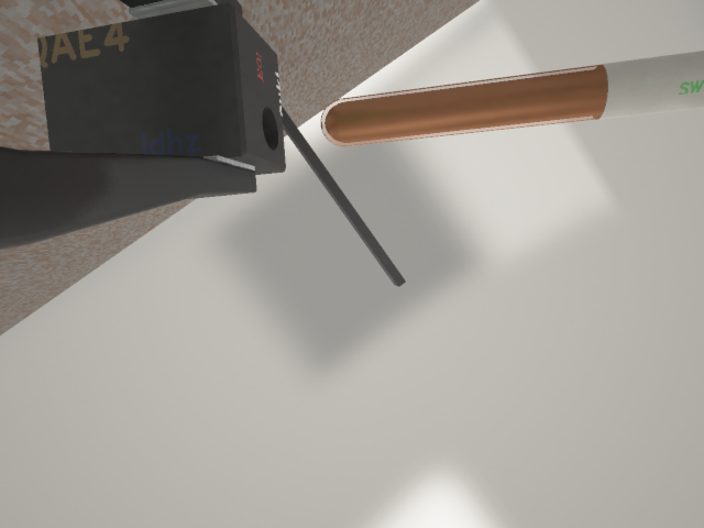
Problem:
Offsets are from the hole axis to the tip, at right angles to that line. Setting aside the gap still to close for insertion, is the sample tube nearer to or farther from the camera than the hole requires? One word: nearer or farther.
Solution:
nearer
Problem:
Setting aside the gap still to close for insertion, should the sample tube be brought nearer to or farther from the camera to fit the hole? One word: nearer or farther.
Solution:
farther
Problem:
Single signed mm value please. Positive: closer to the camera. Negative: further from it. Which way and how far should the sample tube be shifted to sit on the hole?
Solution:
-15
